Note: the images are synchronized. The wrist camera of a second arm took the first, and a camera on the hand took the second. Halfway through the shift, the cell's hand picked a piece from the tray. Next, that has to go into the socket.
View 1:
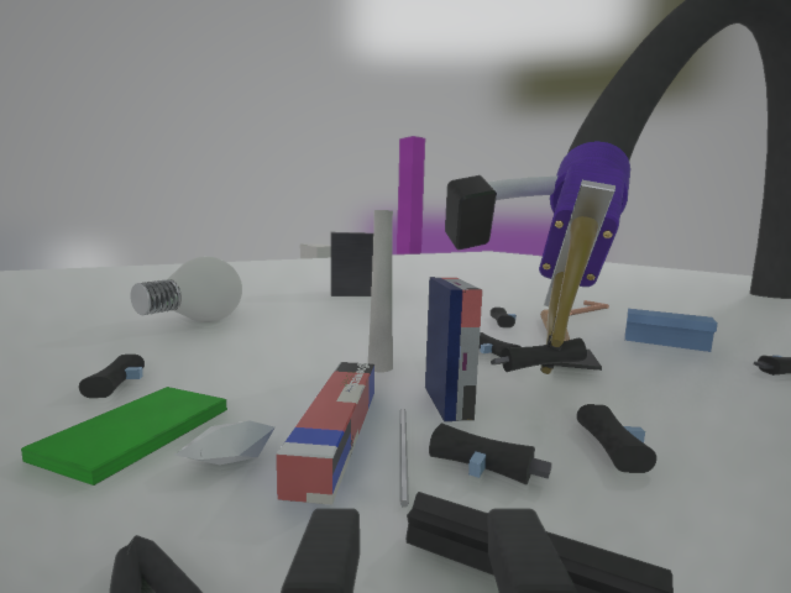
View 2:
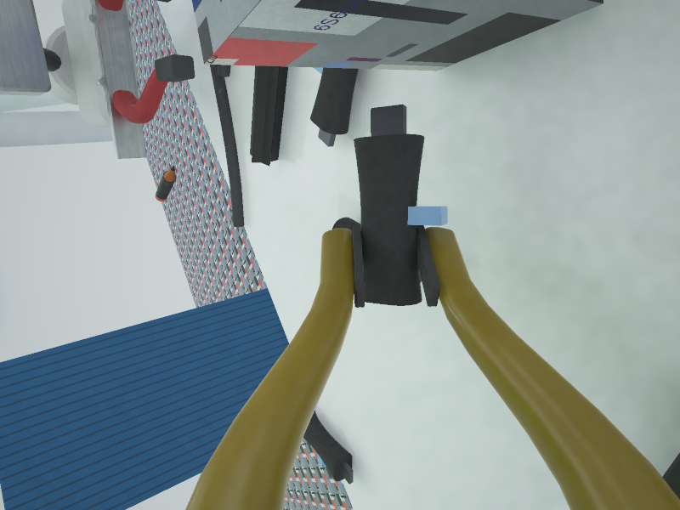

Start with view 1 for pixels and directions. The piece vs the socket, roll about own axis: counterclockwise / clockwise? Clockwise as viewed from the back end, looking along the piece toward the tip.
Clockwise
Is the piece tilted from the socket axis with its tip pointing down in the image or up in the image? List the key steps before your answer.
Tip at (492, 361)
30 mm back along its center line: (551, 353)
If it were straight, that would be at (549, 360)
The difference has a component of 6.7 px up in the image
At about 2.02 px/mm, that's 6.7 / 2.02 = 3.3 mm
Its back end leans asin(3.3 / 30) = 6° that way, so its tip points down in the image
Answer: Down
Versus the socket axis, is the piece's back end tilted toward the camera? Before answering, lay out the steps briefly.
Tip at (492, 361)
30 mm back along its center line: (551, 353)
If it were straight, that would be at (549, 360)
The difference has a component of 2.3 px toward the camera
At about 1.0 px/mm, that's 2.3 / 1.0 = 2.3 mm
Its back end leans asin(2.3 / 30) = 4° that way, so its tip points away from the camera
Answer: Yes
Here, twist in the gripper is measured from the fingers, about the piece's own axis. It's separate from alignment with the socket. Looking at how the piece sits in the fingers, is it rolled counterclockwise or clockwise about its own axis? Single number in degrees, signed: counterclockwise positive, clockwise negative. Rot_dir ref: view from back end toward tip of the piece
28
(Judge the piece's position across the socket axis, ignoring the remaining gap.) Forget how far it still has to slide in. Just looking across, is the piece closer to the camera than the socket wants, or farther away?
closer
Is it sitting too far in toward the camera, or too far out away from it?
Too far in toward the camera
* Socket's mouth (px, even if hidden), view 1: (468, 362)
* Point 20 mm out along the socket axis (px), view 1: (507, 361)
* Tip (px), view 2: (388, 107)
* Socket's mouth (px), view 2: (401, 50)
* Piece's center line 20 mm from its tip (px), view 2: (388, 196)
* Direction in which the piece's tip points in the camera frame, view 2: [-0.01, -0.99, -0.14]
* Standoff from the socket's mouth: 10.7 mm
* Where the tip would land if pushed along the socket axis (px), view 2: (382, 56)
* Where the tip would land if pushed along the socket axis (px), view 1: (471, 362)
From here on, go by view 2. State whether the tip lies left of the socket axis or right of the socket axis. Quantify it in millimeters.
4.1 mm left
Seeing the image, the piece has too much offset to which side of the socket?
The left
